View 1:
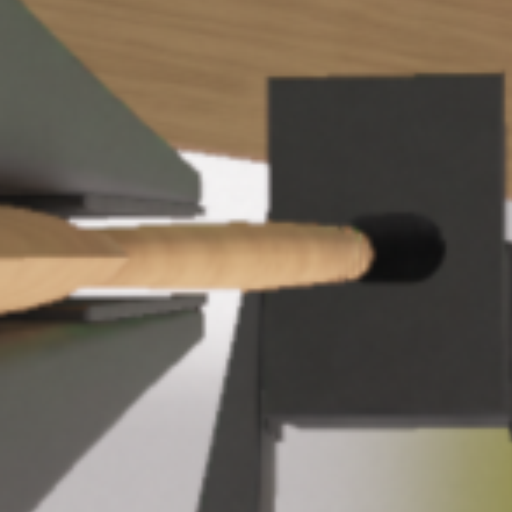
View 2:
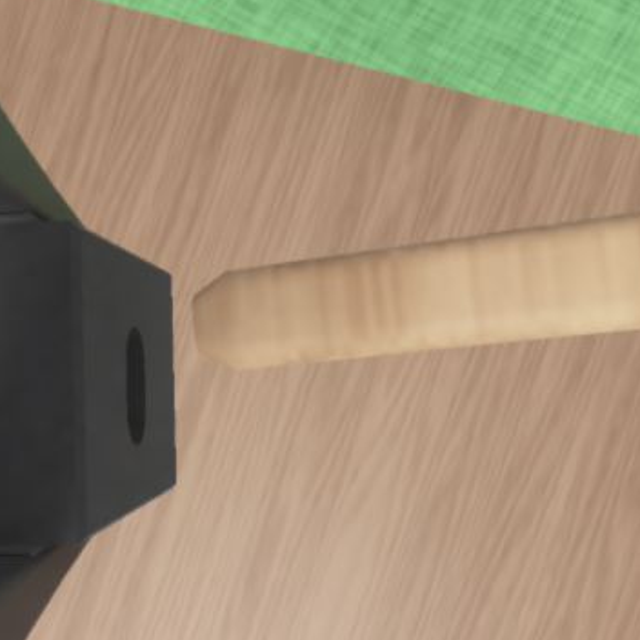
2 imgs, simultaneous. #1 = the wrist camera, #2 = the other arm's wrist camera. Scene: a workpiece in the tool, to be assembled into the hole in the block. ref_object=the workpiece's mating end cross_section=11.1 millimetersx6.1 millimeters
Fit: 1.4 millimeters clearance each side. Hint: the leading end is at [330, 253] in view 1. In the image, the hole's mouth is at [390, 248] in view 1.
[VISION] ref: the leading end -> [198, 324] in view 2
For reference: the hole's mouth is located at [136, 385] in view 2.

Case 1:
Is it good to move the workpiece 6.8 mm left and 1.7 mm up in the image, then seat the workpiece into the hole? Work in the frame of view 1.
Not yet. That move goes the wrong way. Swing the workpiece's rear end 4 deg right and 8 deg up in the image, pivoting on its leading end. Shift the workpiece 6.8 mm right and 1.7 mm up in the image. Then slide it straight in.
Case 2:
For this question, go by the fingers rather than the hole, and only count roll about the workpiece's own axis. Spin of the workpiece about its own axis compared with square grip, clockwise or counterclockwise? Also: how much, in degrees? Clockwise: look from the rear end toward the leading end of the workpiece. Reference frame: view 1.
0 deg
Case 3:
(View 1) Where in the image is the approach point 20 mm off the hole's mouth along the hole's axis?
[379, 222]
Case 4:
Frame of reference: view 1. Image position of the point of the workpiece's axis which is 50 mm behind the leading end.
[237, 255]
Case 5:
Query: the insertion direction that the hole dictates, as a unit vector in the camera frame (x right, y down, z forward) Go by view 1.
[0.09, 0.16, 0.98]
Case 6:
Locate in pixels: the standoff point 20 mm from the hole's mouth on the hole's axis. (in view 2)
[311, 382]
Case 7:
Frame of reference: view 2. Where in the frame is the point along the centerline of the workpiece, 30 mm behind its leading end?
[480, 289]
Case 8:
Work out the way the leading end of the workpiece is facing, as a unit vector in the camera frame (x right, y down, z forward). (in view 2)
[-0.93, 0.11, 0.36]
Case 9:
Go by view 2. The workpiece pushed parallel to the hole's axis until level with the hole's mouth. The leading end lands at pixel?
[131, 326]
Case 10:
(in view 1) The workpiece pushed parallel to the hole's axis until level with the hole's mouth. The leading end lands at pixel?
[336, 262]
